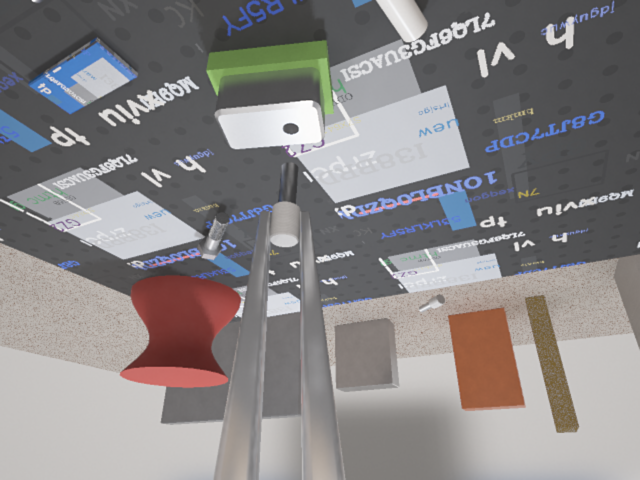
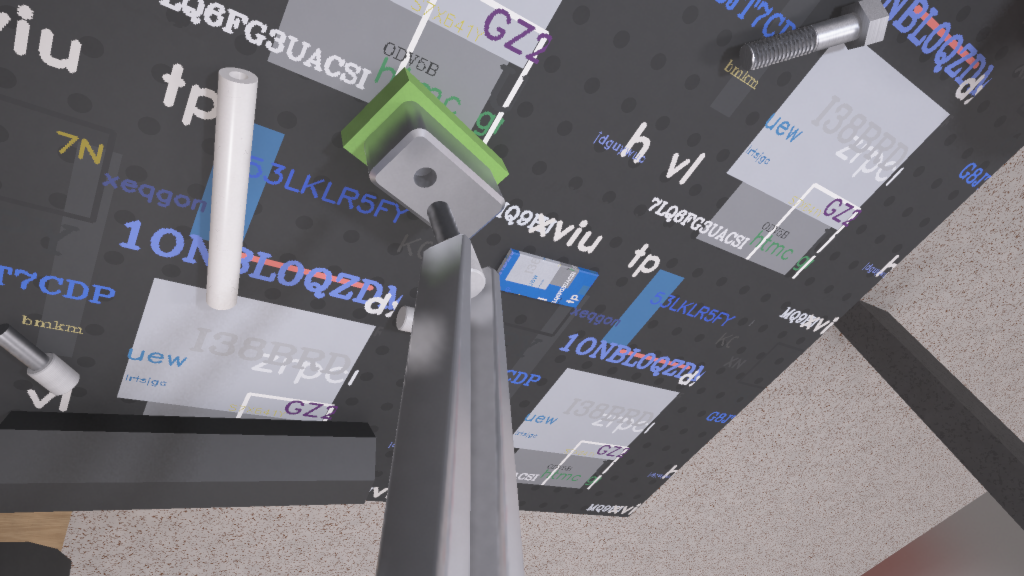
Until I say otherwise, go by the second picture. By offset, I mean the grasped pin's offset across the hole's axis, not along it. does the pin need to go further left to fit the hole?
yes

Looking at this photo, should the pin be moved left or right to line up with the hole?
It should be moved left.
